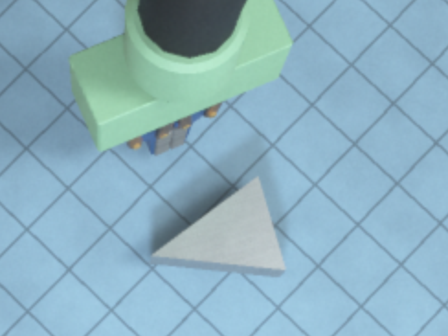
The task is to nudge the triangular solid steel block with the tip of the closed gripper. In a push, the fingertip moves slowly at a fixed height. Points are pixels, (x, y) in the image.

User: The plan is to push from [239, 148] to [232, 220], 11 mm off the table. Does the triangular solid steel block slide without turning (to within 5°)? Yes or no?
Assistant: No
